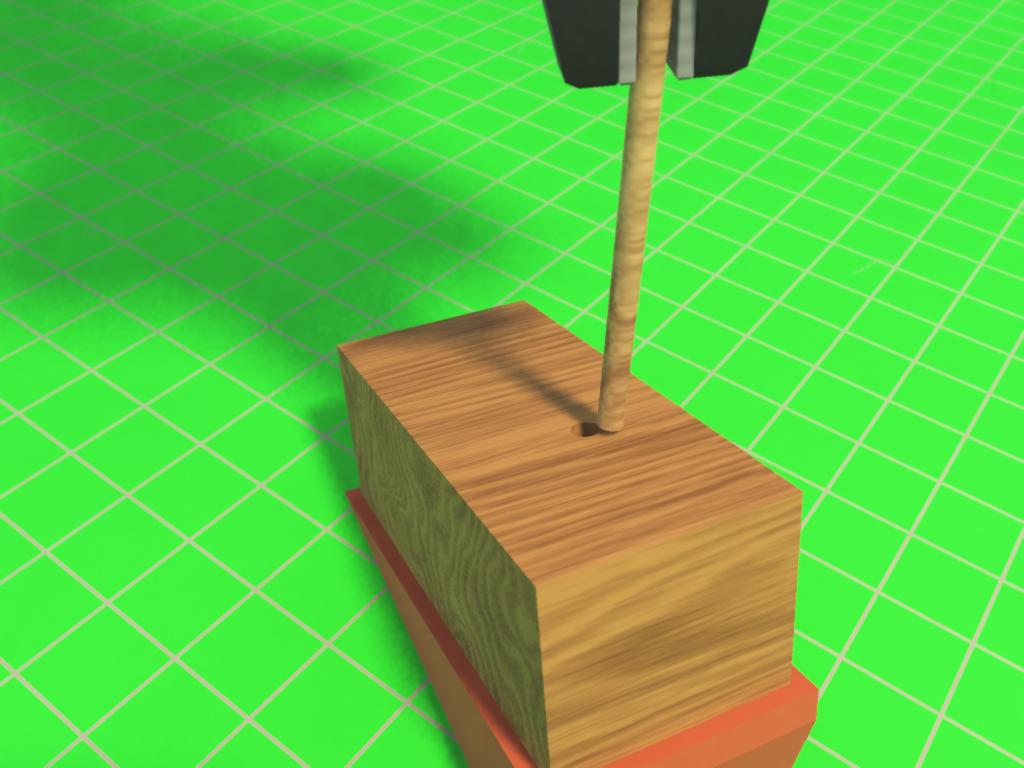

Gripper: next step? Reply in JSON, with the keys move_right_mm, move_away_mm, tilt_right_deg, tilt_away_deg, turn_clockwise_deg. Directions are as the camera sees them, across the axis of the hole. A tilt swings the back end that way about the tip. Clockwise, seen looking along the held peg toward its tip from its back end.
{"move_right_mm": -3.7, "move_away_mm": 1.0, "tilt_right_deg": -6, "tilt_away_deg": 8, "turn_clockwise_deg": 0}
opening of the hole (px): (585, 429)
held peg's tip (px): (610, 423)
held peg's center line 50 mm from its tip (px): (646, 85)
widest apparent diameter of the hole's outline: 30 px
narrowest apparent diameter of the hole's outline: 14 px
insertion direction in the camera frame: [0.07, 0.90, 0.44]
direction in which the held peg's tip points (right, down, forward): [-0.03, 0.82, 0.57]
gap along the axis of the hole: 1.5 mm
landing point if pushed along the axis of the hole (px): (610, 431)
